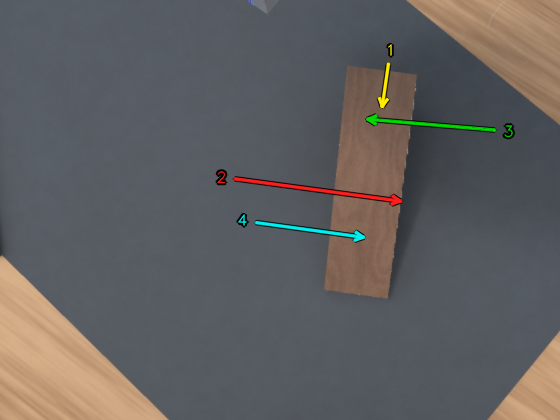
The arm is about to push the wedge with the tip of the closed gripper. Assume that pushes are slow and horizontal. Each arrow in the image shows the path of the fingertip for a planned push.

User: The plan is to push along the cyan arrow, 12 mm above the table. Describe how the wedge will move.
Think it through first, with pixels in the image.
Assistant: The push goes from (256, 222) to (363, 237).
In the image, it goes mostly right.
The center of mass is at (373, 162).
The push's line passes below the center of mass.
Pushing right, below the center of mass, turns it counterclockwise.
Answer: It slides, and turns counterclockwise by about 25° (seen from above).
